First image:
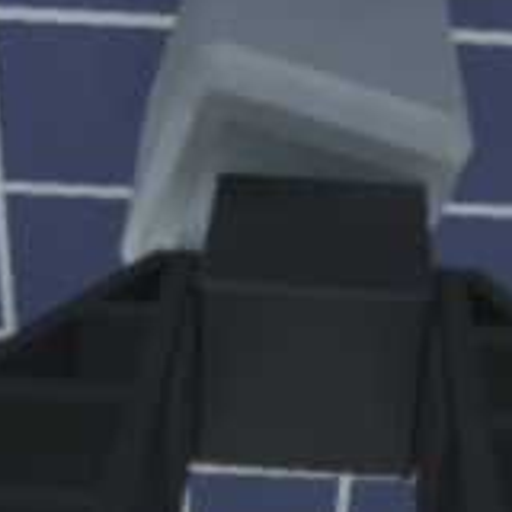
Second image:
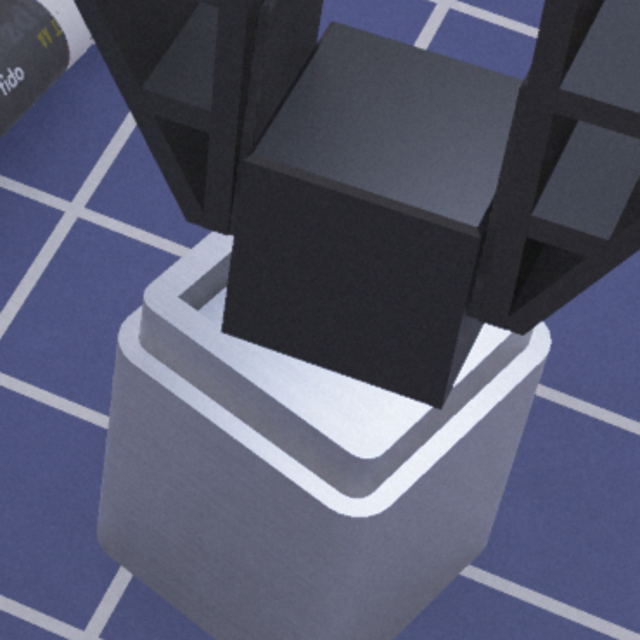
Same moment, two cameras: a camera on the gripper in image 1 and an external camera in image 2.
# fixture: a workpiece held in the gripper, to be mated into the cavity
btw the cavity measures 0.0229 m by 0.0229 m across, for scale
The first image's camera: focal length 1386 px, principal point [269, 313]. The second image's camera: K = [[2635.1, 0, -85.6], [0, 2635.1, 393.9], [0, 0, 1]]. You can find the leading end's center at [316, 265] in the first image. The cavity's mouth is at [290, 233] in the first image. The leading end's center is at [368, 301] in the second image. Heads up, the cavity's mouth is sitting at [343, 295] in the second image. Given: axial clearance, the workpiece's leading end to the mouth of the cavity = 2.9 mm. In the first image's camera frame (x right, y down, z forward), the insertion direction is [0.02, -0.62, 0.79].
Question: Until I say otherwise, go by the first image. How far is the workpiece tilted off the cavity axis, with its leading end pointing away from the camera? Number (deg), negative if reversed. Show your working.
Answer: Leading end at [316, 265]
20 mm back along its center line: [309, 370]
If it were straight, that would be at [317, 385]
The difference has a component of 15.0 px closer to the camera
At about 7.76 px/mm, that's 15.0 / 7.76 = 1.9 mm
Its tail end leans asin(1.9 / 20) = 5° that way, so its leading end points farther from the camera
Final answer: +5
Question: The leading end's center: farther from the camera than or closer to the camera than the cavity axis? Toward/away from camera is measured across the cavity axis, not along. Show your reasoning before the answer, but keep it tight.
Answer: The first image: leading end at [316, 265], cavity at [290, 233]
The second image: leading end at [368, 301], cavity at [343, 295]
Let g be the gap along the axis, d the offset away from the first image's camera, and s the offset to the right in the first image
s ≈ 2.8 mm
In the first image it looks 3.4 mm out along the axis: 0.57 g + 0.82 d - 0.01 s = 3.4
In the second image it looks -0.1 mm out along the axis: 0.65 g - 0.75 d - 0.12 s = -0.1
Solving: g = 2.9 mm, d = 2.2 mm
Final answer: Farther
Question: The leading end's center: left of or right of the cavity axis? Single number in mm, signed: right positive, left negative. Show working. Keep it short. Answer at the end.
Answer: Leading end at [316, 265], cavity at [290, 233]
Gap along the axis ≈ 2.9 mm
Pushed straight in, it lands at [316, 249]
Its miss has a component of 25.7 px right
Scale that way ≈ 9.06 px/mm
Offset = 25.7 / 9.06 = 2.8 mm
Final answer: +2.8
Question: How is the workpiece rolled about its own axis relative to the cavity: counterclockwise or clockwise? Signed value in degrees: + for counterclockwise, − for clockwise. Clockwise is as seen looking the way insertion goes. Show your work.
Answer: Across its leading end, its midline runs from [222, 259] to [411, 271]
Matched to the cavity, that would run from [227, 234] to [404, 294]
So it's rolled about 17° counterclockwise
Final answer: +17
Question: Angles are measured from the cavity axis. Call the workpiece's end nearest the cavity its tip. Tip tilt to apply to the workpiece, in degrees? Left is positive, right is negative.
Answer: +2°
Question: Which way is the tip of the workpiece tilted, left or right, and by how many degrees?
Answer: Right, 2 degrees
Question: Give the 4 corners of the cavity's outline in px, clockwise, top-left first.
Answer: [224, 116], [428, 180], [349, 337], [161, 283]
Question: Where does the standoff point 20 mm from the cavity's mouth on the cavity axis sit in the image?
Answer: [288, 349]
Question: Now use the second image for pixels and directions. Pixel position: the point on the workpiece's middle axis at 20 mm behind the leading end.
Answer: [398, 144]
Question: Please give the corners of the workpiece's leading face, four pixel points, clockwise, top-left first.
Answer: [306, 202], [506, 269], [436, 408], [228, 334]
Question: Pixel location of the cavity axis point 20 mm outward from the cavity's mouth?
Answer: [373, 156]
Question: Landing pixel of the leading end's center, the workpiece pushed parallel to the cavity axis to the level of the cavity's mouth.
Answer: [364, 320]
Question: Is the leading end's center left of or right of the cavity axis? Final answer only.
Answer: Right
